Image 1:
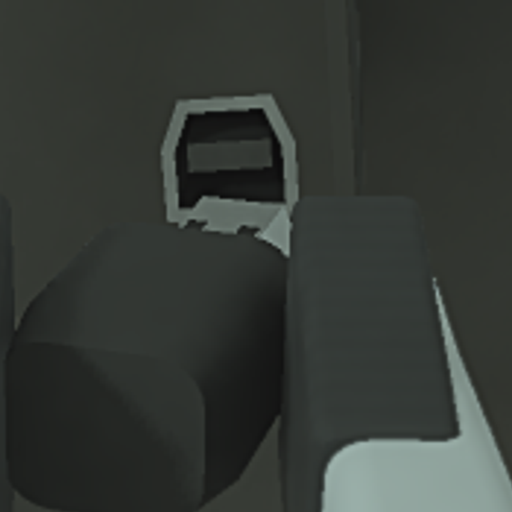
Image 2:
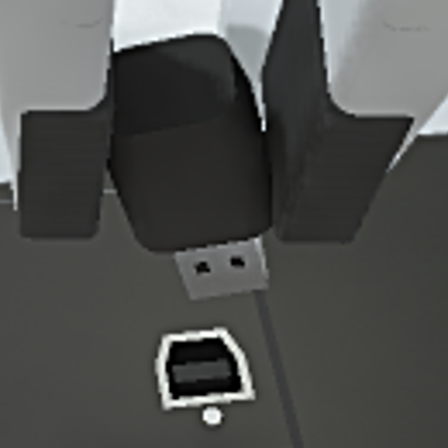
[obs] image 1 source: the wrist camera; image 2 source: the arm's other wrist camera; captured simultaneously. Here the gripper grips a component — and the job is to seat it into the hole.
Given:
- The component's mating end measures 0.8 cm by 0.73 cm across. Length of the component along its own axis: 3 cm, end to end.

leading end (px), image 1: [243, 250]
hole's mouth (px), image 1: [228, 158]
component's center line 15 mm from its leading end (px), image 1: [178, 335]
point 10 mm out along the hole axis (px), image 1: [222, 198]
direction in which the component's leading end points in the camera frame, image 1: [0.30, -0.44, 0.85]
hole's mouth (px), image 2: [201, 367]
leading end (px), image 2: [226, 265]
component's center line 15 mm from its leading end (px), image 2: [198, 180]
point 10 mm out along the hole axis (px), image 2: [204, 317]
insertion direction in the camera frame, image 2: [0.07, 0.68, 0.73]
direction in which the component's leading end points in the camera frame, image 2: [0.30, 0.63, 0.72]
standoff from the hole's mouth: 20 mm
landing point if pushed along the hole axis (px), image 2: [219, 370]
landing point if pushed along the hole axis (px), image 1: [254, 165]
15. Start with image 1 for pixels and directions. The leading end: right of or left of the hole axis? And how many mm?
2 mm right
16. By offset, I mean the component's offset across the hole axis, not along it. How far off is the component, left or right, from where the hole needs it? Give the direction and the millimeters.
2 mm right
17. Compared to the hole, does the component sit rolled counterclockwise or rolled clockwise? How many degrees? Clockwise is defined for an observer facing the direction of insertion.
6 degrees clockwise
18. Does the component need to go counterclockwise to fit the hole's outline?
Yes
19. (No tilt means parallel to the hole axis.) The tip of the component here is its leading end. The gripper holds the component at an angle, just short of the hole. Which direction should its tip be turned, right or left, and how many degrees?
Left, 13 degrees
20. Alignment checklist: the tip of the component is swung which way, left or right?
right
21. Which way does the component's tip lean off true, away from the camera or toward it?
Toward
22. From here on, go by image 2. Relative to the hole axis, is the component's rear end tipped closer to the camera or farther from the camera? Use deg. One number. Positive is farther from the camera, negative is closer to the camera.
-4
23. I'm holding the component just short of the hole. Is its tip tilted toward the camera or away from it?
Away from the camera.
